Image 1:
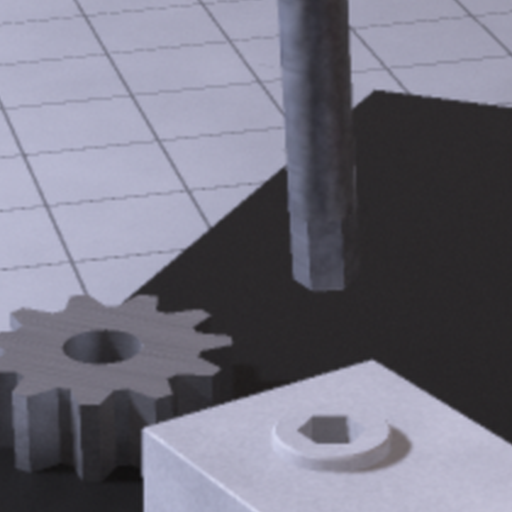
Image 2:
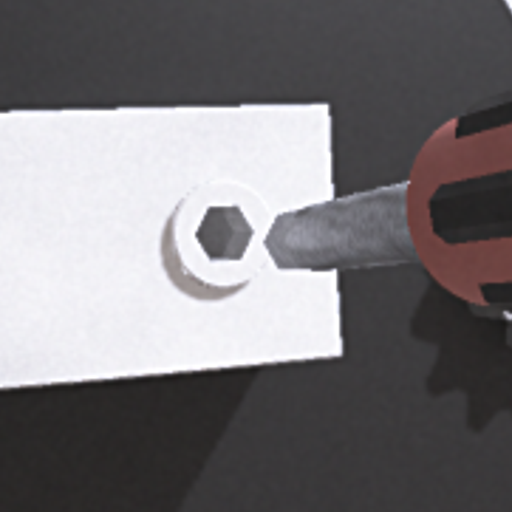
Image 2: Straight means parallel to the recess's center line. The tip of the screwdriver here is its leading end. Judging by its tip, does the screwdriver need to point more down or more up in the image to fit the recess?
up
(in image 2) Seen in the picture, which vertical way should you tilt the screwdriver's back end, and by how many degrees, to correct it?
Down, 4°
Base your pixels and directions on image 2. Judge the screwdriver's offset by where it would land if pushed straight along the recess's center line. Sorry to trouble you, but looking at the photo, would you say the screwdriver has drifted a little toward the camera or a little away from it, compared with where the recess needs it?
away
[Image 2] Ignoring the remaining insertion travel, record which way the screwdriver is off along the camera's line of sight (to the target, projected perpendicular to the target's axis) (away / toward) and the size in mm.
Away, 3.2 mm
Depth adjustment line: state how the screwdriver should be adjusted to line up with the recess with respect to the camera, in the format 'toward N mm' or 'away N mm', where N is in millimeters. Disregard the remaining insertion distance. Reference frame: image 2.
toward 3.2 mm
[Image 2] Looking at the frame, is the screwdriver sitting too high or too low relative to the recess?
Too low
